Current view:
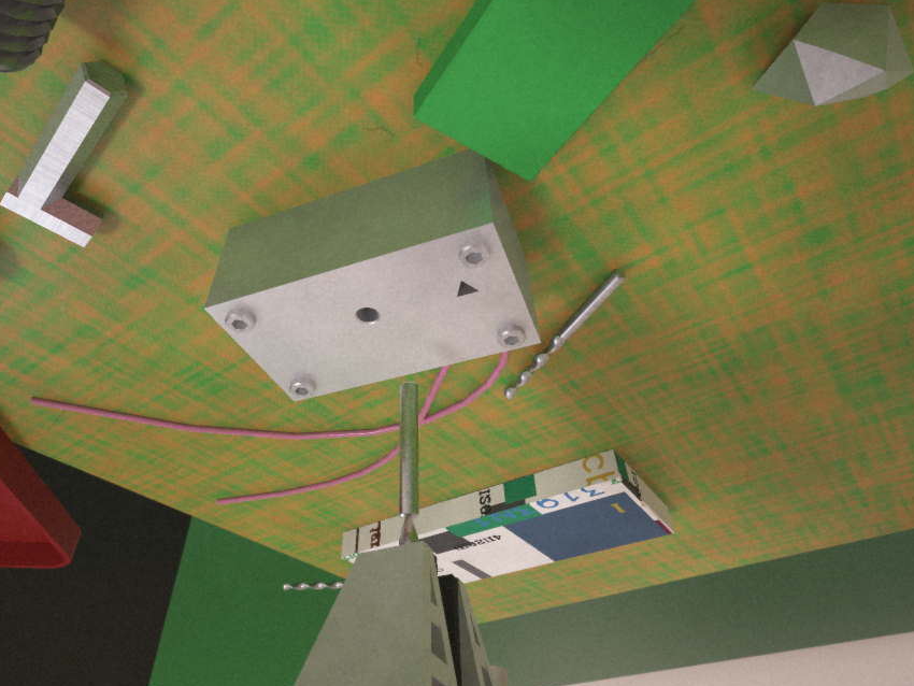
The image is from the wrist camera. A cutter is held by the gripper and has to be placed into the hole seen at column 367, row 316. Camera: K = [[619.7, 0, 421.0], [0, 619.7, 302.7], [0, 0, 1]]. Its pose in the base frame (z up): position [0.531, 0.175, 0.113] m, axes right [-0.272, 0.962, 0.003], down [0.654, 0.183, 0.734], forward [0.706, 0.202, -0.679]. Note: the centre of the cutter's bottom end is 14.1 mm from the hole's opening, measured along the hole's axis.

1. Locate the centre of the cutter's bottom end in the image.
(409, 384)
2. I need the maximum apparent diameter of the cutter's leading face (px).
18 px
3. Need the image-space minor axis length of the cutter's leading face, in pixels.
7 px
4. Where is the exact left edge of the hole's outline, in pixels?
(356, 315)
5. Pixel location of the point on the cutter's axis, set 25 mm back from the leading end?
(409, 511)
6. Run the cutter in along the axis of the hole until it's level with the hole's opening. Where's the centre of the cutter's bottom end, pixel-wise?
(409, 331)
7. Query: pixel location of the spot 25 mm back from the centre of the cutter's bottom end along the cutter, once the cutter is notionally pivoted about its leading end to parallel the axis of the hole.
(407, 501)
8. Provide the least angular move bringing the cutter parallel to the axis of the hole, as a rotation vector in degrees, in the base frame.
[4, -11, 0]
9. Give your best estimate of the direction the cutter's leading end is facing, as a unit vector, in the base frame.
[-0.19, -0.06, -0.98]
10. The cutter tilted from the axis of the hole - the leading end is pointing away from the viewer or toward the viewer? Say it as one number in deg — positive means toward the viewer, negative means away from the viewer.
11
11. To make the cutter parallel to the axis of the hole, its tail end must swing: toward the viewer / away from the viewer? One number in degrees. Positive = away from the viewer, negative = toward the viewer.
-11
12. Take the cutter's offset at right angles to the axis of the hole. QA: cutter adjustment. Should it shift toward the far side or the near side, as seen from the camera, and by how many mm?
Near side, 4.4 mm
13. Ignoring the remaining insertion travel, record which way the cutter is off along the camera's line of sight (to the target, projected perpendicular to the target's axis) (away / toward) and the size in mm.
Away, 4.4 mm
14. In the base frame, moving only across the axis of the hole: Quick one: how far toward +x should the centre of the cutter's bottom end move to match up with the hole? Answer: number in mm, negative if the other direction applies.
-2.4
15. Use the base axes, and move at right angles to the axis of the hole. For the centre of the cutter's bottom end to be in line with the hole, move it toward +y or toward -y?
-y
